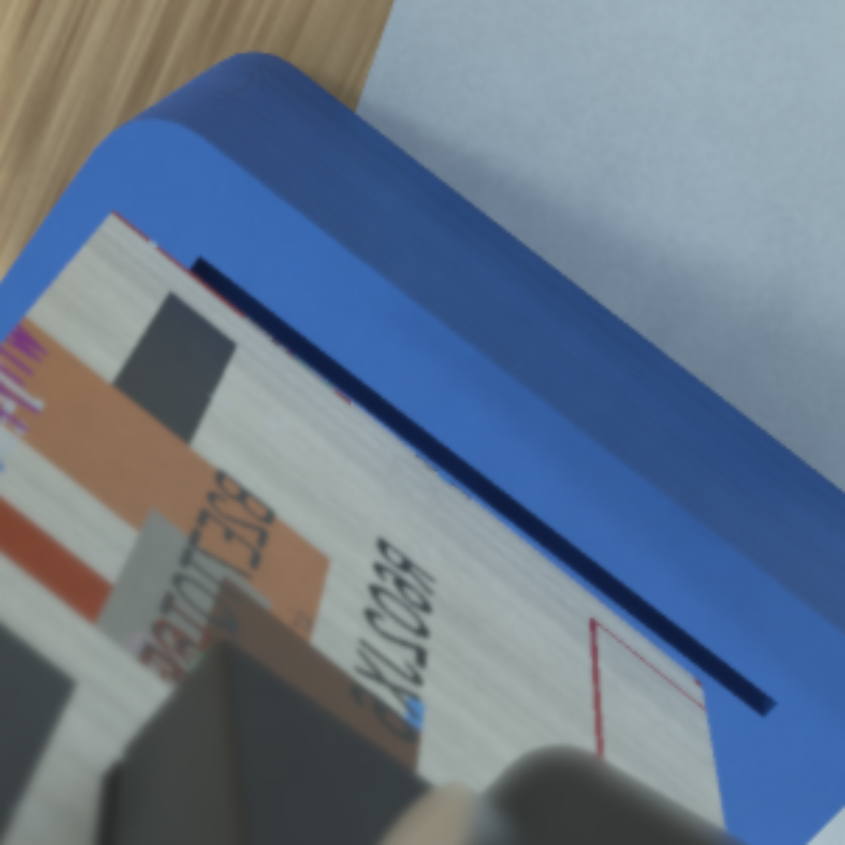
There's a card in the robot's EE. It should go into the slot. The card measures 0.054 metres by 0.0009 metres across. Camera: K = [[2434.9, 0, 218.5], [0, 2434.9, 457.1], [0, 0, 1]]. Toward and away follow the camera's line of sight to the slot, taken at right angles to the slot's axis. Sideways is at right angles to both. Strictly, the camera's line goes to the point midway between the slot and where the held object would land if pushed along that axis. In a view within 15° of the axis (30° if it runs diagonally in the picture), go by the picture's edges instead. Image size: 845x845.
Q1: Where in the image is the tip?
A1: (407, 453)

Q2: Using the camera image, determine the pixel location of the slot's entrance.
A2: (482, 487)

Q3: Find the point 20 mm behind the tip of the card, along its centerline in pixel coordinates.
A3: (391, 546)

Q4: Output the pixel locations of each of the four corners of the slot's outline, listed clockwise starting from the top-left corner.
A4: (207, 261), (770, 697), (756, 712), (195, 277)

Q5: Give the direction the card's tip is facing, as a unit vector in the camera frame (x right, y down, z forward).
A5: [0.13, -0.29, 0.95]

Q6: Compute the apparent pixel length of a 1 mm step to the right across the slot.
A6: 13.4

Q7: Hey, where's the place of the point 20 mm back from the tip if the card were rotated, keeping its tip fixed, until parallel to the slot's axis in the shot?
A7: (362, 545)

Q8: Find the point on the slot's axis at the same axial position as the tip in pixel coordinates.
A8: (467, 526)

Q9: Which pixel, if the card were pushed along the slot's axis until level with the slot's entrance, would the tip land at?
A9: (425, 417)

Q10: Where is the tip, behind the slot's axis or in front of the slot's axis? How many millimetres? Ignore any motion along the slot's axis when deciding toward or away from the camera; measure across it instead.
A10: in front, 3.3 mm

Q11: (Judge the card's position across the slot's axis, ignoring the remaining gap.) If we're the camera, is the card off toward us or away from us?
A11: toward us

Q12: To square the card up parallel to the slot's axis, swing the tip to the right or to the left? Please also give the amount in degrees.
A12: right, 5°

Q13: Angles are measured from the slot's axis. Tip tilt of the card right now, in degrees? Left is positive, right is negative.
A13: +5°

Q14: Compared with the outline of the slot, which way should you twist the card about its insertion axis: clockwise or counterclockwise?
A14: Twist it counterclockwise.

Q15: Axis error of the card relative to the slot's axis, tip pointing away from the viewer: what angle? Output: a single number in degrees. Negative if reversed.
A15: 2

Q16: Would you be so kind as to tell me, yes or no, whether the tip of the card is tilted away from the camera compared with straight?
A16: Yes
